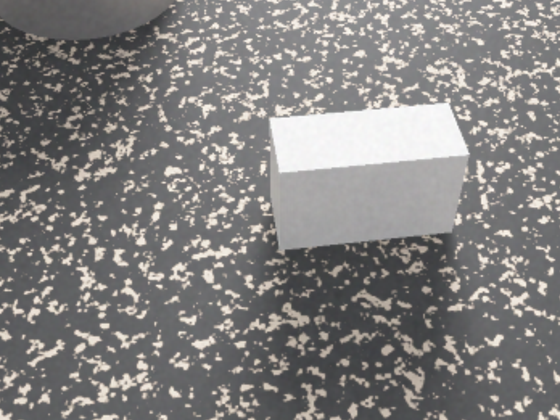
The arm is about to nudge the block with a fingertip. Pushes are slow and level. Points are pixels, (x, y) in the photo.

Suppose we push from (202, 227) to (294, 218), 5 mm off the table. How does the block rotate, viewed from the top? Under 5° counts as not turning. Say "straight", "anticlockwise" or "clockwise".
straight
